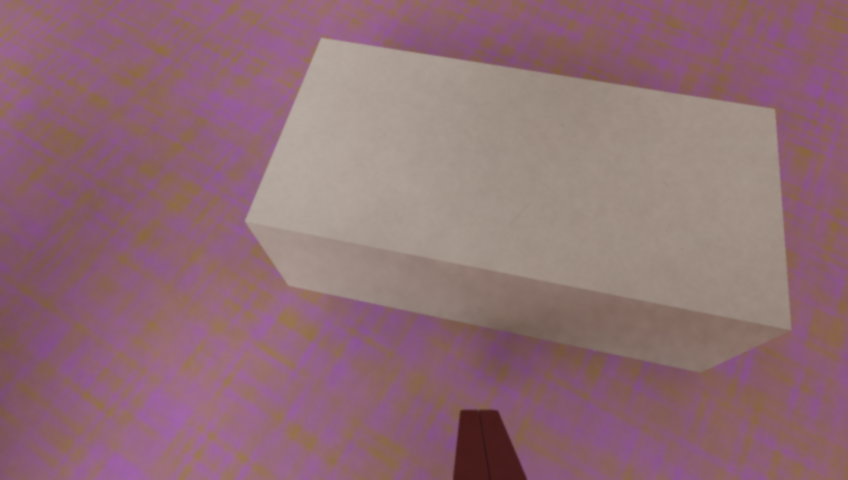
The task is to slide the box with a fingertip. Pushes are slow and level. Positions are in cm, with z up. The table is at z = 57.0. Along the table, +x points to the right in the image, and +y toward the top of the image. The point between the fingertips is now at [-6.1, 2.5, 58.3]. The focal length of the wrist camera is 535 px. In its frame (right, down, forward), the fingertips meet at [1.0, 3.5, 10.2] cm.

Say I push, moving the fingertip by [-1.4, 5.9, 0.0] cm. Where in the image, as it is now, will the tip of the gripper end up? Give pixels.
[409, 165]

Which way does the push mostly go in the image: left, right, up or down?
up

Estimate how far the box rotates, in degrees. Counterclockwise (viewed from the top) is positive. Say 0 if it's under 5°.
-34

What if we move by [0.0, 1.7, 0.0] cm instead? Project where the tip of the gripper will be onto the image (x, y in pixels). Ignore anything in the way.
[474, 339]

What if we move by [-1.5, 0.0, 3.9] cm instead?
[381, 388]
